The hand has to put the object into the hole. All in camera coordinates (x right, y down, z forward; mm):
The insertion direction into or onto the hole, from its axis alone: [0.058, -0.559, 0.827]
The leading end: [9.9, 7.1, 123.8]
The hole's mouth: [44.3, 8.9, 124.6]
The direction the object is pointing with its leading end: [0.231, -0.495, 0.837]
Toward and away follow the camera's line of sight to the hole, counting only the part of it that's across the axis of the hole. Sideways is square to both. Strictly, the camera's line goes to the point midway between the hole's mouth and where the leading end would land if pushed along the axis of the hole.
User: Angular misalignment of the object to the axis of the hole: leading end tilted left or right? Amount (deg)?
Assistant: right, 9°
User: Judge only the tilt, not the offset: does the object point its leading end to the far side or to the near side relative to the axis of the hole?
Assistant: far side
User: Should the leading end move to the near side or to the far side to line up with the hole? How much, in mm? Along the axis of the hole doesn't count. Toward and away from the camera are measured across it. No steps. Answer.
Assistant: far side, 11.1 mm
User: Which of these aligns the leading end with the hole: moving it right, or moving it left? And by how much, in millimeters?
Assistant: right, 32.5 mm
